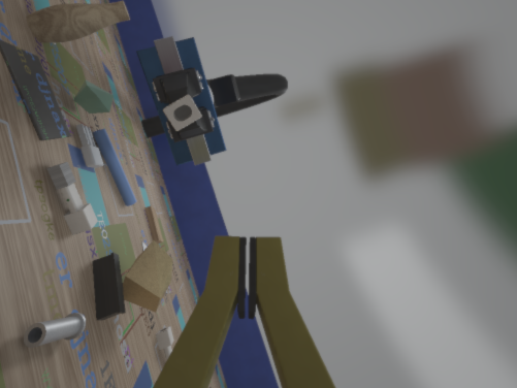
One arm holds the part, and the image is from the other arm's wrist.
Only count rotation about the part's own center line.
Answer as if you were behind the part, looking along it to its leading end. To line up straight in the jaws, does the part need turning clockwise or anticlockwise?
Anticlockwise

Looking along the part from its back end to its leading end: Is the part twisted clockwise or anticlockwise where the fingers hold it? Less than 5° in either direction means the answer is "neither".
Clockwise
